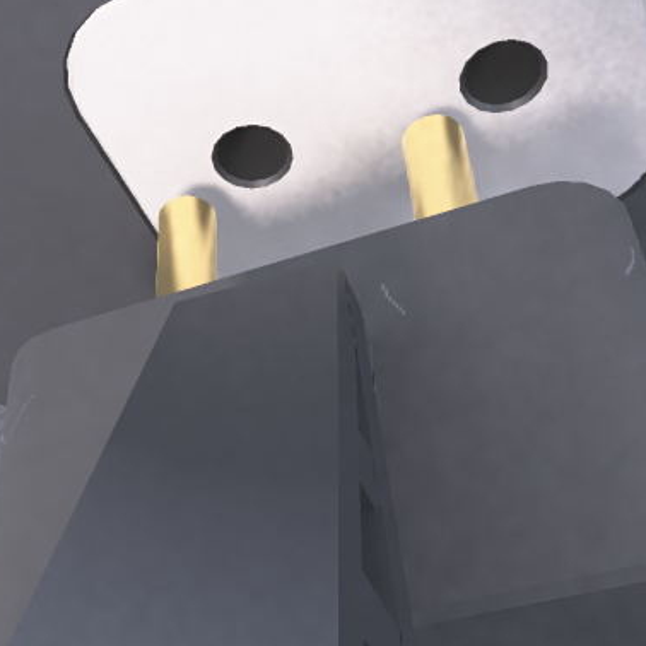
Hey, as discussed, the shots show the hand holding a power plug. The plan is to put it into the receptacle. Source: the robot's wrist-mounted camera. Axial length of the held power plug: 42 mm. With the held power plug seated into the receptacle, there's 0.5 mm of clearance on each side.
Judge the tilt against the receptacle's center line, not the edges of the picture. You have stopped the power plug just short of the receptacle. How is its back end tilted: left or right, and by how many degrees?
Right, 2°
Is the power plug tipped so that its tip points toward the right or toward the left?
Its tip points toward the left.
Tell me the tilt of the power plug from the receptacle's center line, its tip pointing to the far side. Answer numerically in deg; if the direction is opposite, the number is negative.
1
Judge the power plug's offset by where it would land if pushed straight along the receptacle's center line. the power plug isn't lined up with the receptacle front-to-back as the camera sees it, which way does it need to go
forward, toward the camera
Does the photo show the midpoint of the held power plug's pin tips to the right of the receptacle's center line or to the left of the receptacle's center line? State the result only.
left
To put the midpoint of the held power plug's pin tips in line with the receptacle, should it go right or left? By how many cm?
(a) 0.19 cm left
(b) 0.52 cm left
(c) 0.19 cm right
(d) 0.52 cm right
d
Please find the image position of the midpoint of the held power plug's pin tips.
[305, 175]
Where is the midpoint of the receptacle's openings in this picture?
[373, 118]
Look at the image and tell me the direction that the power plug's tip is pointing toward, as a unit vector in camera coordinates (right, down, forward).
[-0.03, -0.79, 0.61]
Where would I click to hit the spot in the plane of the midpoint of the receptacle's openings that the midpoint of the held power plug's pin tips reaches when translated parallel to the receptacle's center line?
[304, 152]
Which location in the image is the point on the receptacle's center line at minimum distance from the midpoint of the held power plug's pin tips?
[375, 142]
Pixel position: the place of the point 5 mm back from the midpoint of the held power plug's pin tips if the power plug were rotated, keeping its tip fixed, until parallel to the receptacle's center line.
[308, 223]
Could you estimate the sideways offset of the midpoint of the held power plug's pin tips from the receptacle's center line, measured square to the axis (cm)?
0.58 cm
